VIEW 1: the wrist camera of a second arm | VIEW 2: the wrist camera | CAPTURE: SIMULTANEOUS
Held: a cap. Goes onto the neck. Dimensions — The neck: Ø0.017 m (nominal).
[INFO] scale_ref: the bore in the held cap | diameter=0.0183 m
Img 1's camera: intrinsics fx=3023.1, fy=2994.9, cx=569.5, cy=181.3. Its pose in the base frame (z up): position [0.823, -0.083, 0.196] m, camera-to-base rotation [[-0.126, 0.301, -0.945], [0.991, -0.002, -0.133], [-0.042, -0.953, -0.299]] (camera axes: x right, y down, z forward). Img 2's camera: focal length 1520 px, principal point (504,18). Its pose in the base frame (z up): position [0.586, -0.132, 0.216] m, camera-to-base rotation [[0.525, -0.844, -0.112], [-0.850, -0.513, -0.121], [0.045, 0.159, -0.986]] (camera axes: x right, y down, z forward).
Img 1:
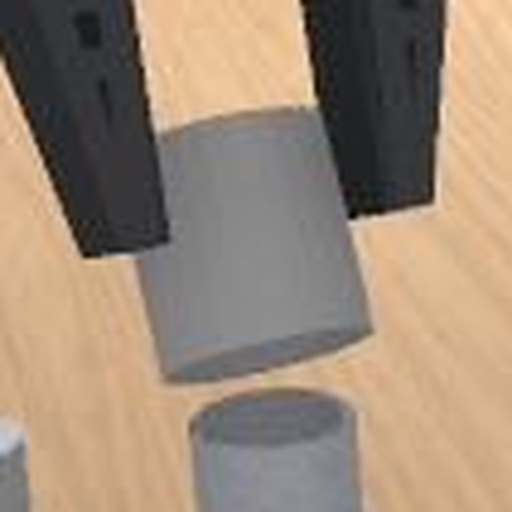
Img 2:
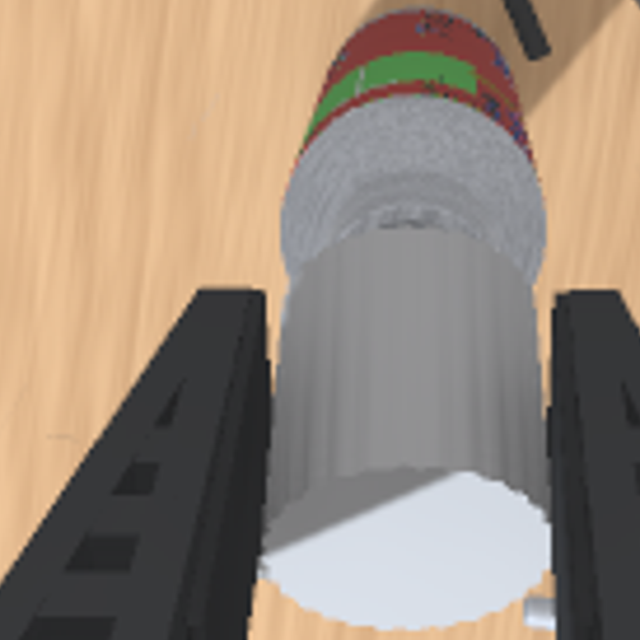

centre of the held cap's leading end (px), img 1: (269,356)
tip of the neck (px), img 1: (272,416)
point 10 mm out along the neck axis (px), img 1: (265,325)
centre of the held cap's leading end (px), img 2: (409,313)
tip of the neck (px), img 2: (410,294)
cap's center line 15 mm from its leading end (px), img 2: (409,461)
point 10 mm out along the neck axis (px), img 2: (408,333)
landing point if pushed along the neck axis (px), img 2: (410,287)
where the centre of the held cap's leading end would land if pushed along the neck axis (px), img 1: (274,418)
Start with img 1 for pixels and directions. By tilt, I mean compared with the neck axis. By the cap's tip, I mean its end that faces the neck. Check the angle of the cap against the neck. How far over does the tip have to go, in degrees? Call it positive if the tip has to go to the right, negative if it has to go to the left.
-9°
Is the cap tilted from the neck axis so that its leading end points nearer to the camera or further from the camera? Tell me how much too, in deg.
28 deg nearer
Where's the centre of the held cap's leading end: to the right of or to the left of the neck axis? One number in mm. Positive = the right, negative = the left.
0.2
